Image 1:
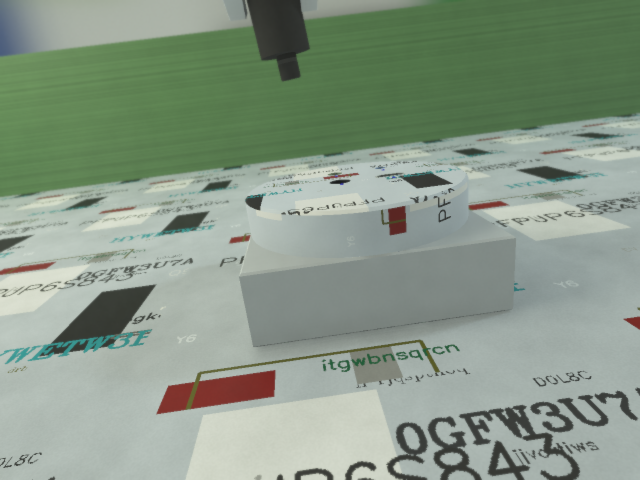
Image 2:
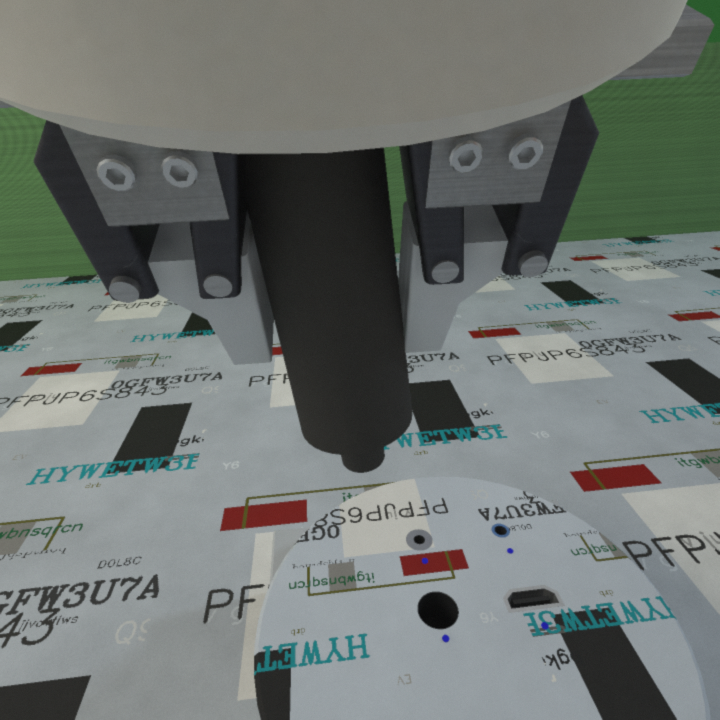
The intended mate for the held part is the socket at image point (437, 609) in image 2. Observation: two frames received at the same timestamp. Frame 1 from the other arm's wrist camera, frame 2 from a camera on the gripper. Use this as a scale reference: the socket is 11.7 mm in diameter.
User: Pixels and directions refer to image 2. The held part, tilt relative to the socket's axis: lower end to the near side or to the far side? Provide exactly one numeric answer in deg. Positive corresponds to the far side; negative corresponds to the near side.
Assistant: 1

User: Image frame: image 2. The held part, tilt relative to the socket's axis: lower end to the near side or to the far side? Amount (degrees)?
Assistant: 1 degree to the far side

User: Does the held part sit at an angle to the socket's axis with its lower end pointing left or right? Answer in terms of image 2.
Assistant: Right

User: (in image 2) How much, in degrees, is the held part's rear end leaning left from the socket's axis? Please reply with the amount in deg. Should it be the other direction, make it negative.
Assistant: 6

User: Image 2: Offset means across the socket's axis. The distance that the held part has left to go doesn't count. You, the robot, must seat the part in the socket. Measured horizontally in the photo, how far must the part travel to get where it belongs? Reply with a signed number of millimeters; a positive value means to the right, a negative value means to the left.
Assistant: +20 mm
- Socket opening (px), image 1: (339, 181)
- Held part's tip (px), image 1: (291, 79)
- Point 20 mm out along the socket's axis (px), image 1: (336, 145)
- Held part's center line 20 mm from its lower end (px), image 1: (281, 37)
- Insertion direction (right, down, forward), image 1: [0.12, 0.94, 0.33]
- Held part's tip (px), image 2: (363, 458)
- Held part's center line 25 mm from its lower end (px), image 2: (348, 370)
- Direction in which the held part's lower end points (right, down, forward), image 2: [0.14, 0.87, 0.48]
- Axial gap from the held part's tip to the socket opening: 57 mm
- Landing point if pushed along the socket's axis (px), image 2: (370, 608)
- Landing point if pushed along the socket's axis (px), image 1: (305, 185)

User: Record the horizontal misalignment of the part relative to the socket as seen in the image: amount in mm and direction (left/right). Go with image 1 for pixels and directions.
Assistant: 20 mm left

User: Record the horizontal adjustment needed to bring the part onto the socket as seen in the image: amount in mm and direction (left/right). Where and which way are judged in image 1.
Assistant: 20 mm right

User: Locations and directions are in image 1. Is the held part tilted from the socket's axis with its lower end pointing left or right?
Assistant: Right
